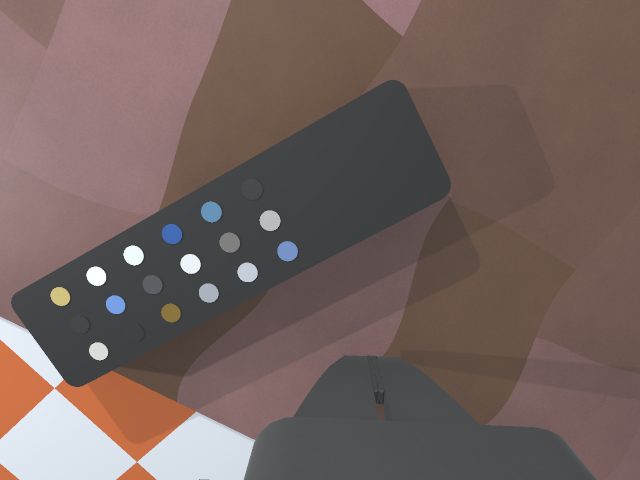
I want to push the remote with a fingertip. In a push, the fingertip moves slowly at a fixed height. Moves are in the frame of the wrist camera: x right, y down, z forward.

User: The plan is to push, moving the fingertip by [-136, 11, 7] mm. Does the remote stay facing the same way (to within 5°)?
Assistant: Yes
